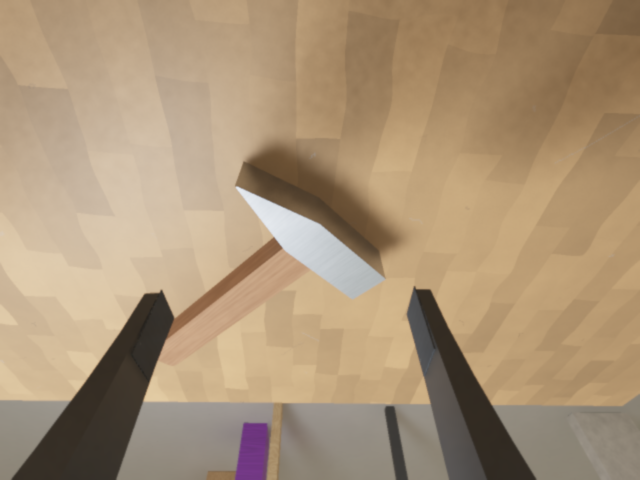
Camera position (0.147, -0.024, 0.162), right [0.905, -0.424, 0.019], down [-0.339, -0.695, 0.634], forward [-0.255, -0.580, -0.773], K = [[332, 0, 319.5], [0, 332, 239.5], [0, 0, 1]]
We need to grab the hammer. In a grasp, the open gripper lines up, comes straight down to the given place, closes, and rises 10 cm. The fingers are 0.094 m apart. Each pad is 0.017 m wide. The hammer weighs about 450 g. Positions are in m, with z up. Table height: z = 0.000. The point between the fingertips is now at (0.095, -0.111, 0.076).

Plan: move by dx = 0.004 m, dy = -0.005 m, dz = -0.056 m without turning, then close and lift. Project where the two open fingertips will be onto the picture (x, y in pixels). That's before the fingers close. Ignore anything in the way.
(216, 224) and (395, 222)

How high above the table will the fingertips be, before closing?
0.021 m

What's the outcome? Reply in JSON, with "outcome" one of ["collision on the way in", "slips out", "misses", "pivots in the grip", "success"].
{"outcome": "success"}

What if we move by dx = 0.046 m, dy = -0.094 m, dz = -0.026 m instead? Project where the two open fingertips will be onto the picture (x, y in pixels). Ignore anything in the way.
(358, 340) and (520, 338)

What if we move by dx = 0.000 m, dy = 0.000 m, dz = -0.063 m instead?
(207, 212) and (383, 210)

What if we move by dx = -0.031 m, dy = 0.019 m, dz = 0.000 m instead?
(69, 298) and (317, 295)

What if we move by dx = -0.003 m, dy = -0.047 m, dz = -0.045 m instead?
(246, 291) and (408, 289)

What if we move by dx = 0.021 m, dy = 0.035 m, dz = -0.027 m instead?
(172, 177) and (422, 175)

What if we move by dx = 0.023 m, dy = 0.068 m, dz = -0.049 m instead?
(134, 71) and (392, 70)

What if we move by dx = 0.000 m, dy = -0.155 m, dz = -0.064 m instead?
(327, 353) and (442, 351)

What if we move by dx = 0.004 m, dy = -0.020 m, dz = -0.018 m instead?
(219, 297) and (421, 294)
